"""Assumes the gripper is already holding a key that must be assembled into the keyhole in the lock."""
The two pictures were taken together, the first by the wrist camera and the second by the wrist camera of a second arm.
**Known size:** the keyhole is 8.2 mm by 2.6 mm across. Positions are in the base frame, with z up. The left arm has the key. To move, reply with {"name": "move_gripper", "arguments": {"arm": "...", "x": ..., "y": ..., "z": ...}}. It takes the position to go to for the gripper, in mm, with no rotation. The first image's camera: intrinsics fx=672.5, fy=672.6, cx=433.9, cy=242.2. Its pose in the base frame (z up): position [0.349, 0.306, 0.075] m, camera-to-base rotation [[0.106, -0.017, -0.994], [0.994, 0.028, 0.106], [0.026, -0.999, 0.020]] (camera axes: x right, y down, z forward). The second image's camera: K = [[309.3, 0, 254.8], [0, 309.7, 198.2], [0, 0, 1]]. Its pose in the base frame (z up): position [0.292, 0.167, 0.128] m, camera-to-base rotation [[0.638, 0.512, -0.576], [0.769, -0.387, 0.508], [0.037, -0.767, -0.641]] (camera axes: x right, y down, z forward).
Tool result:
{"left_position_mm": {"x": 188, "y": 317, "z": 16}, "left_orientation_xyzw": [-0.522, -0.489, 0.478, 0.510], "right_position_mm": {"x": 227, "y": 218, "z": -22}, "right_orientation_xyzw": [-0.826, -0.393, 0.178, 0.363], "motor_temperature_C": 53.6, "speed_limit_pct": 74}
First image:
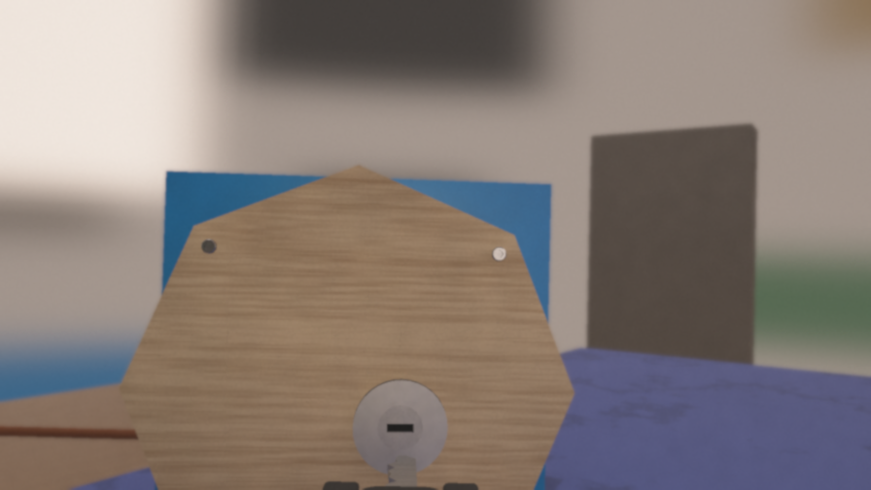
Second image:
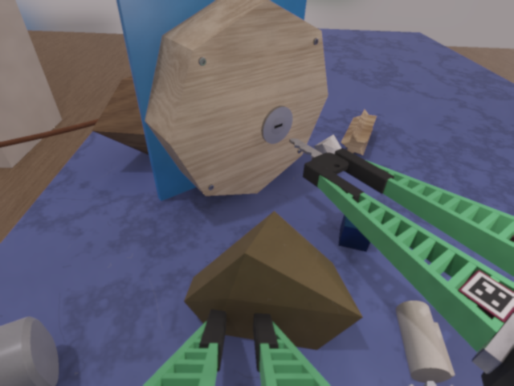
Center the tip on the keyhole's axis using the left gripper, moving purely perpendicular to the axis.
{"name": "move_gripper", "arguments": {"arm": "left", "x": 188, "y": 317, "z": 21}}

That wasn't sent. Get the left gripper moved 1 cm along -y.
{"name": "move_gripper", "arguments": {"arm": "left", "x": 188, "y": 307, "z": 16}}
